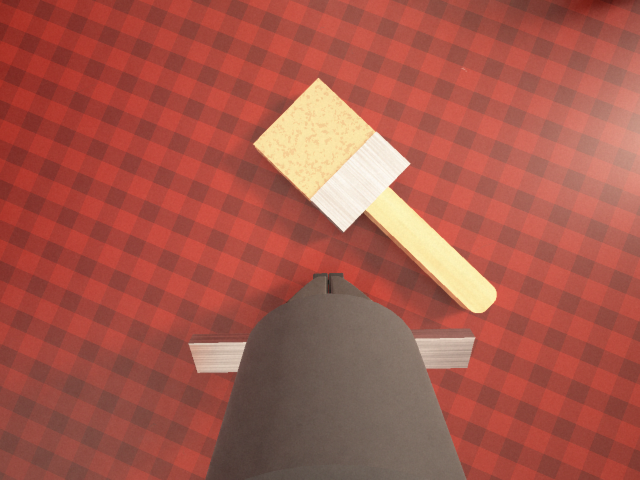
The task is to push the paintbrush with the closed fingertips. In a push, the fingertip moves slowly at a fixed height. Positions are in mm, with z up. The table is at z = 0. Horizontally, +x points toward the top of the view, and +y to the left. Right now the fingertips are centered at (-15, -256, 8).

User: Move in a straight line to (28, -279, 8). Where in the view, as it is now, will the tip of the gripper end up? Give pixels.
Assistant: (369, 200)

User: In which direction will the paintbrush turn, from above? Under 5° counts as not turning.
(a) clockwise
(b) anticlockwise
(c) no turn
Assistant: c

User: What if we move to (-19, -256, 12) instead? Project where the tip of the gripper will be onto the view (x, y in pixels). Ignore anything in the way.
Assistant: (328, 285)

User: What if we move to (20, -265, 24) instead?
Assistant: (345, 211)
